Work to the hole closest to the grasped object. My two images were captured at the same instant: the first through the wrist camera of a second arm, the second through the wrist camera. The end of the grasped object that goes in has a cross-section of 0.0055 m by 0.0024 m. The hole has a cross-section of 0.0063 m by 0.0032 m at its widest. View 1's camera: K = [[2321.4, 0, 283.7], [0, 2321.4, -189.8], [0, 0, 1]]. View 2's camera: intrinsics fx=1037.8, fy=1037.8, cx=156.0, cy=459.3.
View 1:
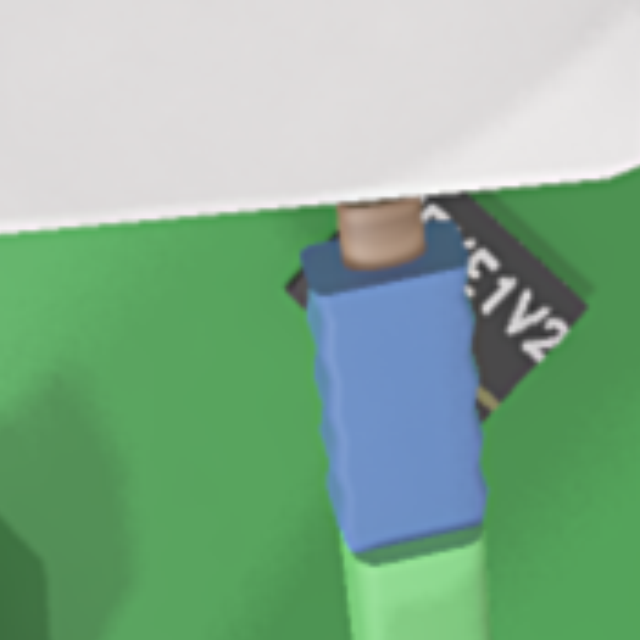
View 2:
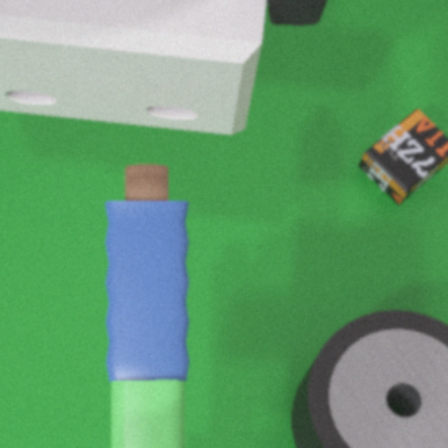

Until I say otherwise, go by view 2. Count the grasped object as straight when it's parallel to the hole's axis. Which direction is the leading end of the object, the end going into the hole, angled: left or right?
left
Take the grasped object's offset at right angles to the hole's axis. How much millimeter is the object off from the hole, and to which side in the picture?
2.4 mm to the left
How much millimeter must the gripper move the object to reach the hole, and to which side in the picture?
2.4 mm to the right
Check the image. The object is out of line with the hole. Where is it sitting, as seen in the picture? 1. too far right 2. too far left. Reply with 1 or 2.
2
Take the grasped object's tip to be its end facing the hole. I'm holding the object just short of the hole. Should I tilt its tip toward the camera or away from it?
Away from the camera.
